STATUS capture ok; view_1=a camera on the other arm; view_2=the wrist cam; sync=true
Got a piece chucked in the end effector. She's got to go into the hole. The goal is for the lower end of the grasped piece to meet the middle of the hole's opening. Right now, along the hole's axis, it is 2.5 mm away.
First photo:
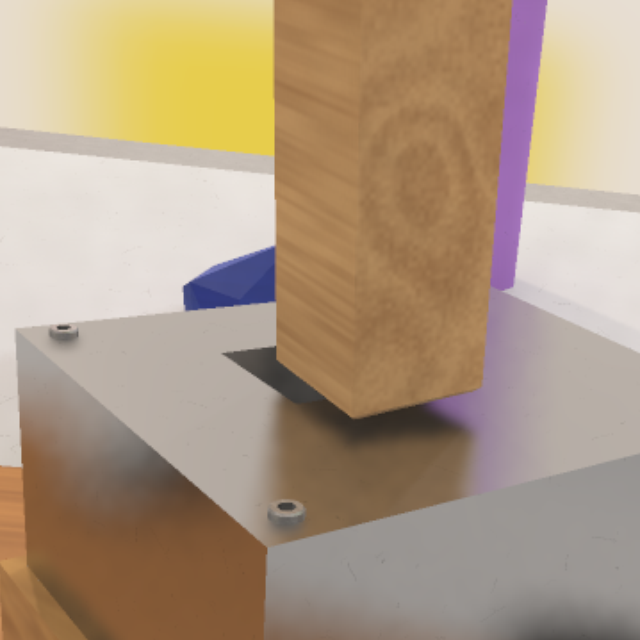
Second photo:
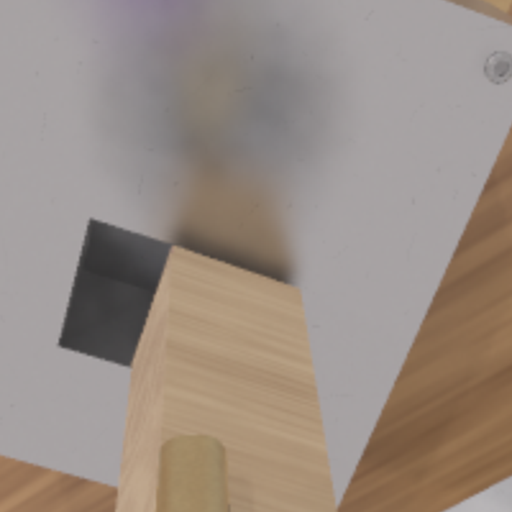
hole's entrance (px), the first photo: (323, 367)
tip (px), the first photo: (378, 378)
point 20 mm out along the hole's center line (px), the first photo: (330, 242)
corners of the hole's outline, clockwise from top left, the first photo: (221, 353), (346, 337), (425, 382), (296, 404)
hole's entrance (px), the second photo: (139, 304)
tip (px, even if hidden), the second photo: (214, 324)
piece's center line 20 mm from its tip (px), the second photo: (215, 382)
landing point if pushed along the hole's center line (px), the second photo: (214, 318)
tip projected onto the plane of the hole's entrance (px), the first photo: (377, 394)
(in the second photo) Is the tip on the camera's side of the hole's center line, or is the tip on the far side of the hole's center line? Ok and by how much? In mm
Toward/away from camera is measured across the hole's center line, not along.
1.1 mm to the far side
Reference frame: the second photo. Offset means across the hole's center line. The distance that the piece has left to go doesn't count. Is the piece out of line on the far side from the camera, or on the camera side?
On the far side from the camera, 1.1 mm.
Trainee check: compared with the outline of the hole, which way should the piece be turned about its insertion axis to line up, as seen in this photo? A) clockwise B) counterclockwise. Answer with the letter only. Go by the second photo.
B
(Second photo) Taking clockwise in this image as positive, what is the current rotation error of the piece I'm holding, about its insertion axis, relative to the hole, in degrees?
+2°
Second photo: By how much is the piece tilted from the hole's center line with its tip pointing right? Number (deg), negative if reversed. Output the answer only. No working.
-1
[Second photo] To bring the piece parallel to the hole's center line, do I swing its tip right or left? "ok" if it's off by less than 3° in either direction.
ok
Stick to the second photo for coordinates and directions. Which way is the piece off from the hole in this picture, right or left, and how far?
Right, 12.9 mm
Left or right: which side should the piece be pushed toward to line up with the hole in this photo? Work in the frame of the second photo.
left
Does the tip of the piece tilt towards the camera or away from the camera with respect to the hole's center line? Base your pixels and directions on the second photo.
towards
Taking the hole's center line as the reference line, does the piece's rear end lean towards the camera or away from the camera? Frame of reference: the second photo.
away
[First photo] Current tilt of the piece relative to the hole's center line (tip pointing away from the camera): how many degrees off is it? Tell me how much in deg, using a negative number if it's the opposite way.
+4
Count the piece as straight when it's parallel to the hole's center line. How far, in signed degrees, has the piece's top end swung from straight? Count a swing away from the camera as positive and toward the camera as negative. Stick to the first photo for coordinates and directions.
-4°
